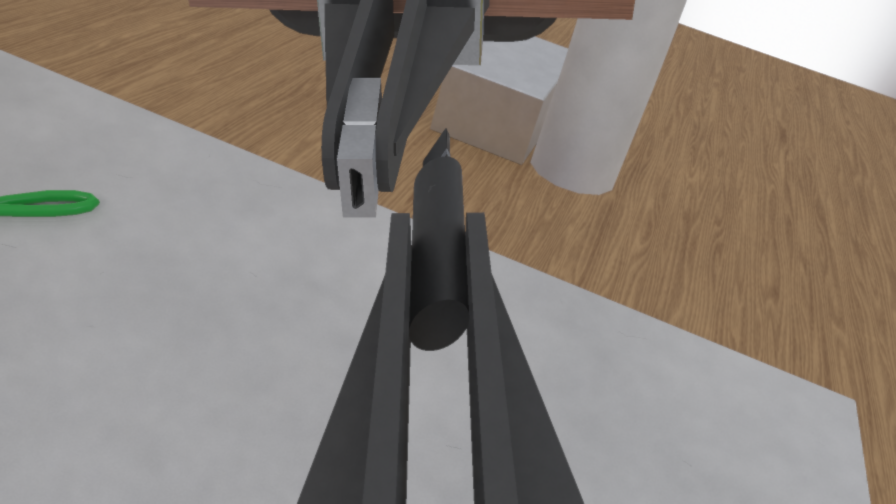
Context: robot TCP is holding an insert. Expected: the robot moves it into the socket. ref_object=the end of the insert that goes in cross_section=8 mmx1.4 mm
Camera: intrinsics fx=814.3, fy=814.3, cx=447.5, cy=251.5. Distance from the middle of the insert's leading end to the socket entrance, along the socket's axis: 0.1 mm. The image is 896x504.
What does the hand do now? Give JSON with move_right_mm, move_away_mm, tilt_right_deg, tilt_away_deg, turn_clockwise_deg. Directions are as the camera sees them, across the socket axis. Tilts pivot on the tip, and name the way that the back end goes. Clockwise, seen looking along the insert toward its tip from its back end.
{"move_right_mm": -13.8, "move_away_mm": 10.4, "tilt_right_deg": 0, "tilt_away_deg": 0, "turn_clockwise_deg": -31}
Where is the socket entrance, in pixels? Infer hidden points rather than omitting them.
[357, 188]
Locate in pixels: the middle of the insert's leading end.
[437, 145]
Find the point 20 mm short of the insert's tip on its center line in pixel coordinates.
[438, 213]
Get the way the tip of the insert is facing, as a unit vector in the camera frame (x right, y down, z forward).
[-0.01, -0.63, 0.78]
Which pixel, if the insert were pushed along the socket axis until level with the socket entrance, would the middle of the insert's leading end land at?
[437, 145]
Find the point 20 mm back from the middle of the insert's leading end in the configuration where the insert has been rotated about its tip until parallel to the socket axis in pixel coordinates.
[438, 213]
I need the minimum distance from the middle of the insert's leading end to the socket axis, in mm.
17.3 mm
